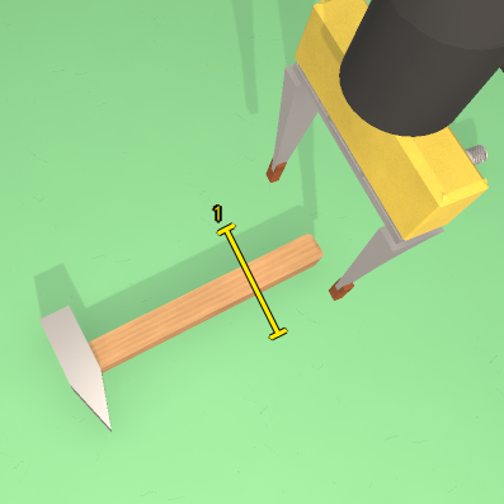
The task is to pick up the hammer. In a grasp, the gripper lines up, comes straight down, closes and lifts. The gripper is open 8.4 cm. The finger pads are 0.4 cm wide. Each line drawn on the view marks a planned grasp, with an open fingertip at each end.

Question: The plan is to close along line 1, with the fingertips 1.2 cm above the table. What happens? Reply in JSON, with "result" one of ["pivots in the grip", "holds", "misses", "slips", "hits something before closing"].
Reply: {"result": "pivots in the grip"}
